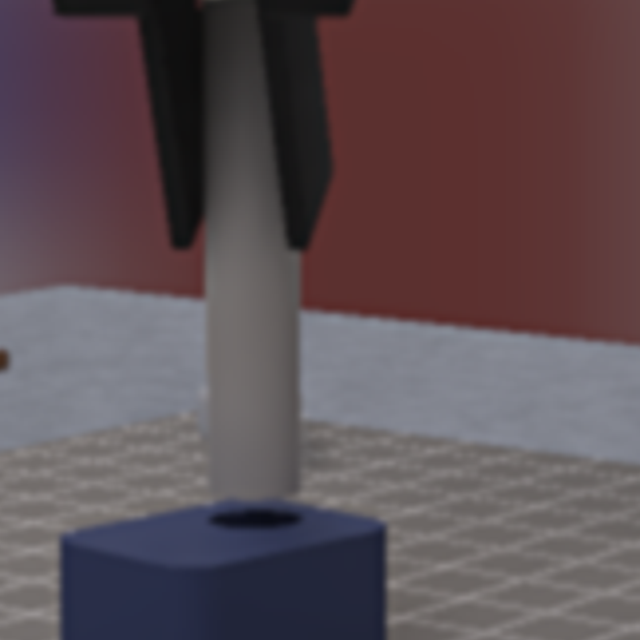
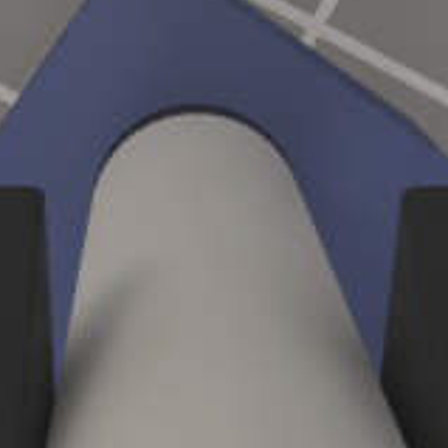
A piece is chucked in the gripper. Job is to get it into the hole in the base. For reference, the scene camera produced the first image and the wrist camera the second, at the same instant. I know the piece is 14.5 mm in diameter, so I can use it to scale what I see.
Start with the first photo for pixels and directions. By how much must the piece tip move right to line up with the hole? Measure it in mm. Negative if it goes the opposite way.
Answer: 0
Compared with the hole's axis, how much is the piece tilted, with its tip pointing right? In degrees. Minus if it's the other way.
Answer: 0
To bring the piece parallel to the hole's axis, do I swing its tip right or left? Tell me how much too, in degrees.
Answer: 0 degrees
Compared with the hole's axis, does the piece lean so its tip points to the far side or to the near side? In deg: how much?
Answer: 0 degrees
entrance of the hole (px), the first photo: (255, 519)
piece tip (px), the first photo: (255, 490)
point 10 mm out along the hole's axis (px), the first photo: (254, 454)
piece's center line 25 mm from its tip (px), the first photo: (253, 328)
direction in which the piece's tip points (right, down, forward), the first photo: [0.01, 1.00, 0.07]
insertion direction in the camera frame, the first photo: [0.01, 1.00, 0.07]
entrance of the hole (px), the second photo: (195, 206)
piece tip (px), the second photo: (196, 218)
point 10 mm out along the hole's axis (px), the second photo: (198, 236)
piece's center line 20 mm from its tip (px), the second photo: (203, 289)
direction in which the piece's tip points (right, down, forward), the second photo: [0.00, -0.25, 0.97]
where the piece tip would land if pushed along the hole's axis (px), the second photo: (194, 205)
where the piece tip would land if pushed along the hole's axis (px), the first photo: (255, 519)
